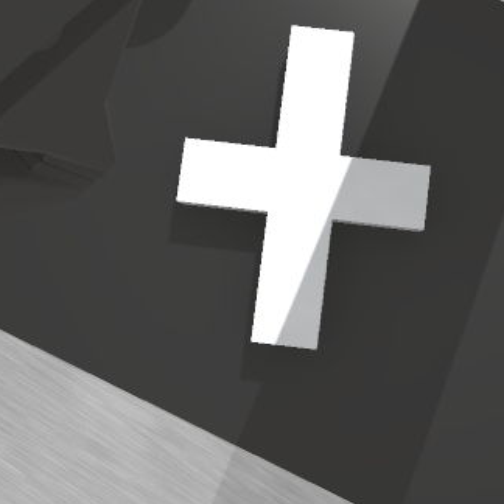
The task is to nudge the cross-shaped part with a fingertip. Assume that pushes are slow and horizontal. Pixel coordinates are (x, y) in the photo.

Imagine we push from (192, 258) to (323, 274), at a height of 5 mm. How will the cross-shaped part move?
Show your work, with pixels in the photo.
In the photo, it goes mostly right.
The center of mass is at (304, 185).
The push's line passes below the center of mass.
Pushing right, below the center of mass, turns it counterclockwise.
Answer: It slides, and turns counterclockwise by about 25° (seen from above).
